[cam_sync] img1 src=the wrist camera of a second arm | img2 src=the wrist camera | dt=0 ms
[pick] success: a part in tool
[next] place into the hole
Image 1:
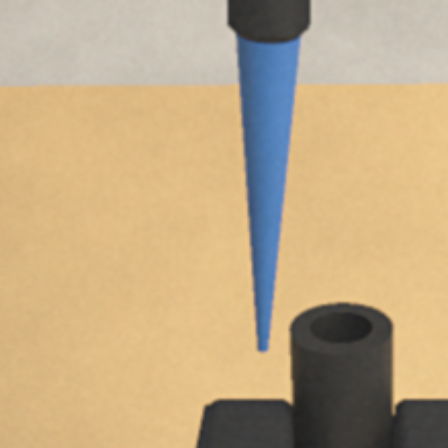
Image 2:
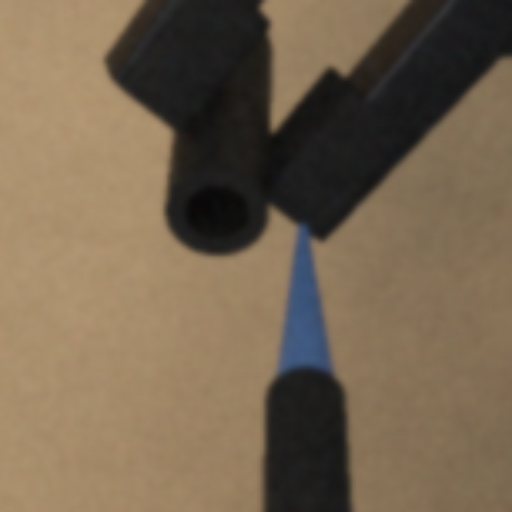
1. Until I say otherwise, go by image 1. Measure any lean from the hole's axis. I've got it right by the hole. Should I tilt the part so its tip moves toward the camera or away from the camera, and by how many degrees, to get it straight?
Tip toward the camera, 5°

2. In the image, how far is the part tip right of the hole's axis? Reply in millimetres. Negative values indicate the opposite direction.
-9.3

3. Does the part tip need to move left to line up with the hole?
No

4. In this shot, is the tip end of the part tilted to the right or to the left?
It's tilted to the left.

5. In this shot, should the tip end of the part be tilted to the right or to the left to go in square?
It should be tilted to the right.

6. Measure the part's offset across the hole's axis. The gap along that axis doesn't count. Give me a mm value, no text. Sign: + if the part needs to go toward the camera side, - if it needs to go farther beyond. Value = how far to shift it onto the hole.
-4.7

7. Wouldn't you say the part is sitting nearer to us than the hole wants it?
Yes
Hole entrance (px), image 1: [341, 327]
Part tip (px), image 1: [262, 349]
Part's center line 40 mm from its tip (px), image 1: [268, 9]
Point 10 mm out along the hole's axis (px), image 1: [339, 251]
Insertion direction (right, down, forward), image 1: [0.02, 0.92, 0.38]
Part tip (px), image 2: [302, 229]
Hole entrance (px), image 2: [216, 212]
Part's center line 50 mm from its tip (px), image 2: [306, 464]
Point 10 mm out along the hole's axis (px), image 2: [213, 258]
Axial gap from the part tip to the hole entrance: 0.2 mm
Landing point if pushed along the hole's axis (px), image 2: [302, 228]
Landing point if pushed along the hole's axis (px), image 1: [262, 350]

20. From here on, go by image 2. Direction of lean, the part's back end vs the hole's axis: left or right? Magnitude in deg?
0 degrees
